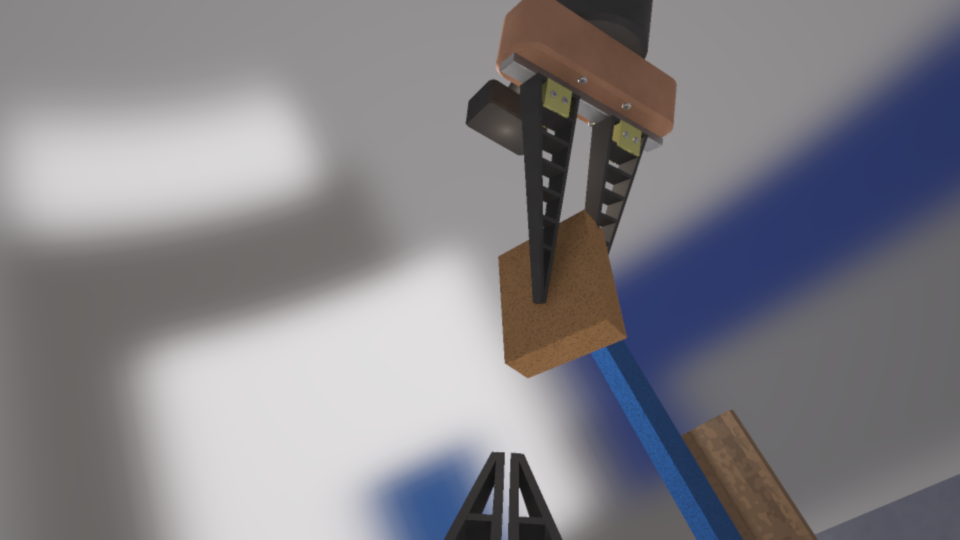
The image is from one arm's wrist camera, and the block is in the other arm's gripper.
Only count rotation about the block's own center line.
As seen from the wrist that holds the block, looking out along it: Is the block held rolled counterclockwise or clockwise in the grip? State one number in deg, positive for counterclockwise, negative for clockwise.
18
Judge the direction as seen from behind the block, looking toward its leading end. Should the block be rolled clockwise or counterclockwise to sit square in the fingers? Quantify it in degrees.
clockwise, 18 degrees
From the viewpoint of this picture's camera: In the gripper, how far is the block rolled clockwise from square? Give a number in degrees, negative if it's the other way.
18
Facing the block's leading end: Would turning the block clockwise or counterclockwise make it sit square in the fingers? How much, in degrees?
counterclockwise, 18 degrees
